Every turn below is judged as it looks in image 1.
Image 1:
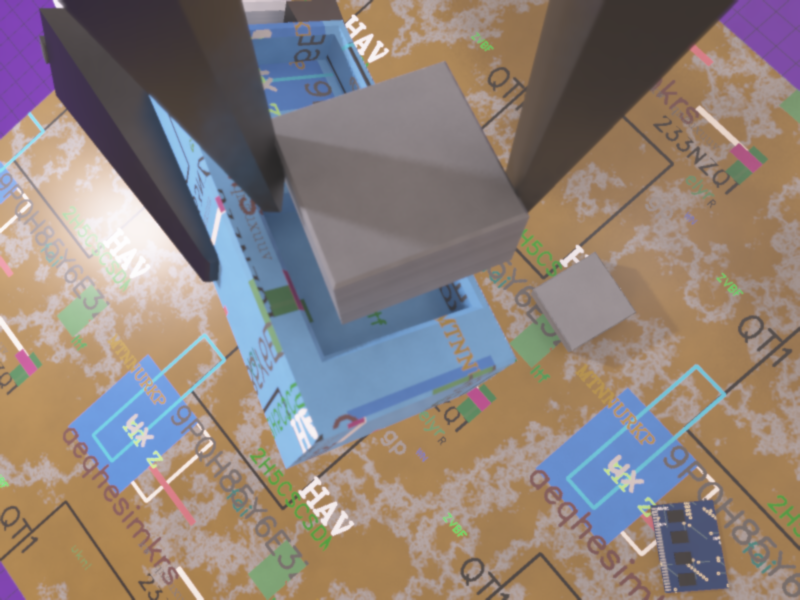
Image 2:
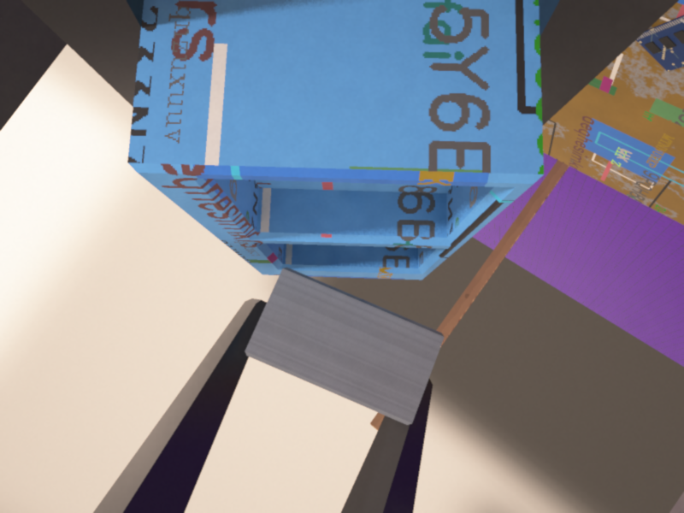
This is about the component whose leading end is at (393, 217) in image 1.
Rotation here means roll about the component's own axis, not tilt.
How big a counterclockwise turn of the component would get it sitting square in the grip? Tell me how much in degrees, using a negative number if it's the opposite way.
-23.9

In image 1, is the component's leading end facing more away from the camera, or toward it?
Away
